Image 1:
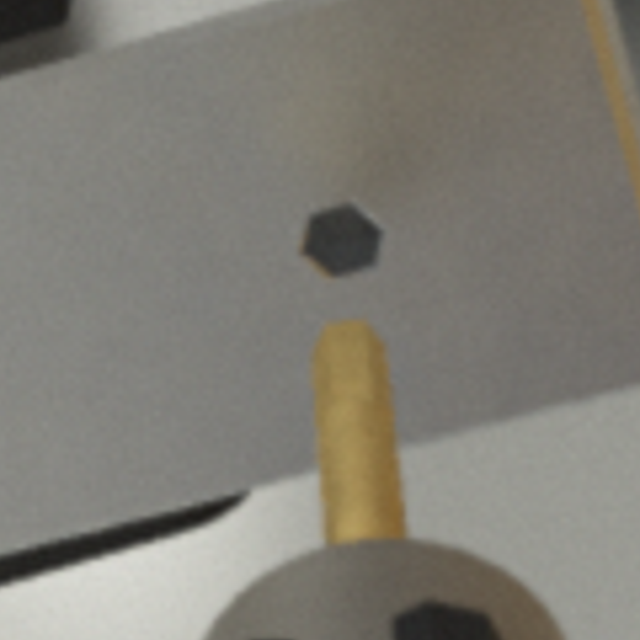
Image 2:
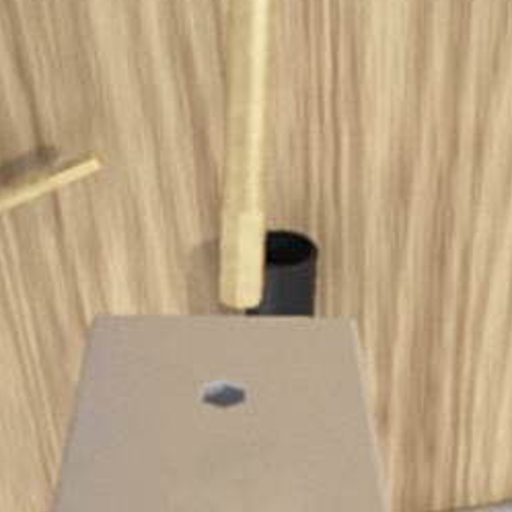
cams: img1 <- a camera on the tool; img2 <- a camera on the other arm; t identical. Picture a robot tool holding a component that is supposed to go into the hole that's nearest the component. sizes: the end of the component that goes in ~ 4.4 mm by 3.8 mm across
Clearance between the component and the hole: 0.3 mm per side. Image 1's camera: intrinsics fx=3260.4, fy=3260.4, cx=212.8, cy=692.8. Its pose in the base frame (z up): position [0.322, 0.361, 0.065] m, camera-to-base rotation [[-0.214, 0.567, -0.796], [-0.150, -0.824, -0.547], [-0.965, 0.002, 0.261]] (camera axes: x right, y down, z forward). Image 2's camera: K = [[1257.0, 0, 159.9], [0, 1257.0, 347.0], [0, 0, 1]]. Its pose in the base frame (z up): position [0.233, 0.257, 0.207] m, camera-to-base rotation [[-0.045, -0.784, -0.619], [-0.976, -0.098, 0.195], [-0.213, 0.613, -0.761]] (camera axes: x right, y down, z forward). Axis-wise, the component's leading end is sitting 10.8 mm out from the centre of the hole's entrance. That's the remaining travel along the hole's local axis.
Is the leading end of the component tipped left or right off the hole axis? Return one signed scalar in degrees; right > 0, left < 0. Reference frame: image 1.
-3
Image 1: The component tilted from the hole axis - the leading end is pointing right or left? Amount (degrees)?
left, 3°
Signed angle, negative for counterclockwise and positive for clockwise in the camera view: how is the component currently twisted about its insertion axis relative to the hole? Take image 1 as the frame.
11°
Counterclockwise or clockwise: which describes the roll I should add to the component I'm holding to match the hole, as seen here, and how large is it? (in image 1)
Counterclockwise, 11°.
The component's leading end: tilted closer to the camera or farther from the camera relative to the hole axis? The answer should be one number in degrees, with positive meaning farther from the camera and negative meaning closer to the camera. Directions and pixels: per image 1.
0
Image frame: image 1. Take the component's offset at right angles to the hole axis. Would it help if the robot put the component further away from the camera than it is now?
No
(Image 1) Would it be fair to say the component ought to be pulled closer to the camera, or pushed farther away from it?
pulled
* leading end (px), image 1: x=348, y=347
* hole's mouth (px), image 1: x=342, y=242
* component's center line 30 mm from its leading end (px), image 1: x=374, y=626
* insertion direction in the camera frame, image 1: [0.05, -0.56, 0.83]
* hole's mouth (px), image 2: x=223, y=393
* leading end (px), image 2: x=240, y=301
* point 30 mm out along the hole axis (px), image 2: x=228, y=115
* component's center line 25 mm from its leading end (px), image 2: x=249, y=49
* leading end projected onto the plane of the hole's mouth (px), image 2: x=238, y=393
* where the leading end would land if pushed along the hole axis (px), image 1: x=351, y=264
